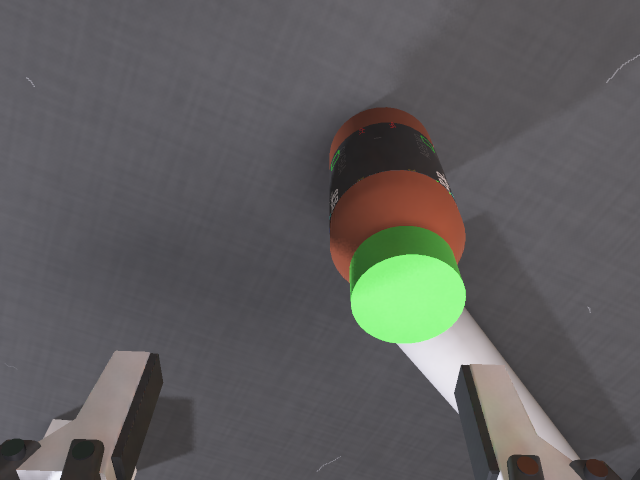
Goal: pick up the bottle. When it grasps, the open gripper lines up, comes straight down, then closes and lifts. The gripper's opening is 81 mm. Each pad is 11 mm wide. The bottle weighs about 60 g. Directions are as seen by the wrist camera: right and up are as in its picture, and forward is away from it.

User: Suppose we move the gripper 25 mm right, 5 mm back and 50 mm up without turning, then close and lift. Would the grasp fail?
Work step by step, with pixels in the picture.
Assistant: Open fingertips: (251, 180) and (557, 192)
Their height above the table: 60 mm
Way in: clear.
The fingers overlap it by 25 mm from their tips.
They meet a corner or a slope.
That's too steep for friction to hold.
Answer: Yes.

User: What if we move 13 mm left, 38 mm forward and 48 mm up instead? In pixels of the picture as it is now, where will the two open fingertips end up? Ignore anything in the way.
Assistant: (155, 201) and (391, 210)
